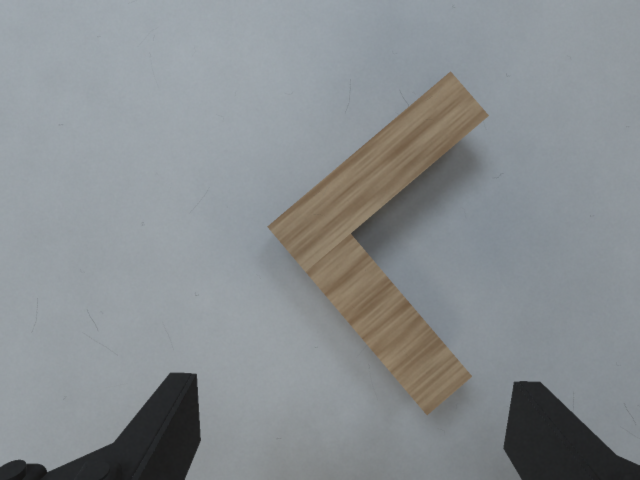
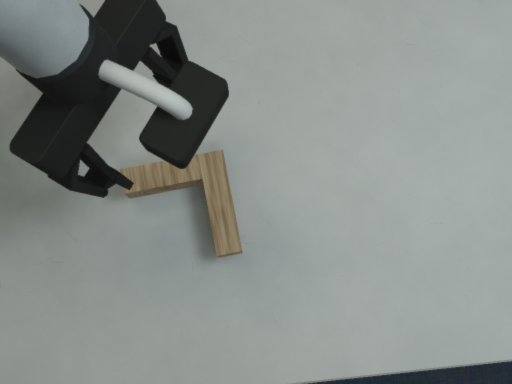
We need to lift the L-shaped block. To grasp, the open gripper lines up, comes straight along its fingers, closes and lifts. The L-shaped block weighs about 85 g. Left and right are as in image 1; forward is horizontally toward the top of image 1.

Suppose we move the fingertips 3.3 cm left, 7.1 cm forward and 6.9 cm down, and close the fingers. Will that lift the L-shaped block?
No
